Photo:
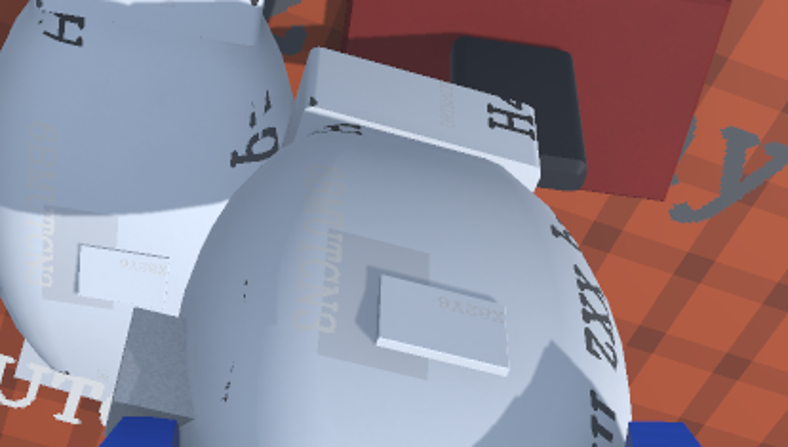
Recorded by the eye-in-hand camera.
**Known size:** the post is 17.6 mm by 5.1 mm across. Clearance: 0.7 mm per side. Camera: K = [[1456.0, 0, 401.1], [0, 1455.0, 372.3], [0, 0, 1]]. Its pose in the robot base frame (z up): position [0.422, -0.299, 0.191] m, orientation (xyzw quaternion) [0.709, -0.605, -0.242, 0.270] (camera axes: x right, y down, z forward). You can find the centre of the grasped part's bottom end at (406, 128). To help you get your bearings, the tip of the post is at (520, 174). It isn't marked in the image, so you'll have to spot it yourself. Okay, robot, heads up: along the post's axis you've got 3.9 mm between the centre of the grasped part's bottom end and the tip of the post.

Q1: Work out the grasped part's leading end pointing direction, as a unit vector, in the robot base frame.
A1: [-0.01, 0.01, -1.00]
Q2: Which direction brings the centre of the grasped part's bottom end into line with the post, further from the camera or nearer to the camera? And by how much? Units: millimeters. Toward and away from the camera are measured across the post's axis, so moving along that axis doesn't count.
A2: Further, 10 mm
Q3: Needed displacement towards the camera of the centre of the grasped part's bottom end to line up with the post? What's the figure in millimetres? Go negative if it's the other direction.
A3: -10
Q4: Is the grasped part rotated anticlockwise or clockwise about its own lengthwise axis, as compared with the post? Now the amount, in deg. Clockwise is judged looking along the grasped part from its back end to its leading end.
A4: Clockwise, 9°
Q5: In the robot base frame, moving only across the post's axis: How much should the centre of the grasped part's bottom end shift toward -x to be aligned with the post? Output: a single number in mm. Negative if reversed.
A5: 7
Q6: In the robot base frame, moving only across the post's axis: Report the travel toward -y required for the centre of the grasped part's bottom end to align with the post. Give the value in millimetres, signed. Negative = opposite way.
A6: 16
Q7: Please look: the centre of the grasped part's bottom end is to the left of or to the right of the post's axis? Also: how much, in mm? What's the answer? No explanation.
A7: Left, 14 mm
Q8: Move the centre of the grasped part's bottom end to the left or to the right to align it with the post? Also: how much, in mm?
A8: Right, 14 mm
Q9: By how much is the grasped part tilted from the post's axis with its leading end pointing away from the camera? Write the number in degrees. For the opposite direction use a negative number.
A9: 1
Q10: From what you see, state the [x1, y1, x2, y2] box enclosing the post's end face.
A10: [462, 159, 576, 188]
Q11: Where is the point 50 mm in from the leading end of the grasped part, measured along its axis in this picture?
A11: (403, 406)
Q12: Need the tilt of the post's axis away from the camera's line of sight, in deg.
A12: 35°
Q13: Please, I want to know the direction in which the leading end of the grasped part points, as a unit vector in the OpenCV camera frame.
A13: [0.01, -0.67, 0.74]
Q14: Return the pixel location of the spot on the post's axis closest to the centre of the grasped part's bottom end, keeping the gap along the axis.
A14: (521, 191)
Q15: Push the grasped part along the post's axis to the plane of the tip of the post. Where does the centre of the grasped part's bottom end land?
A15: (406, 111)
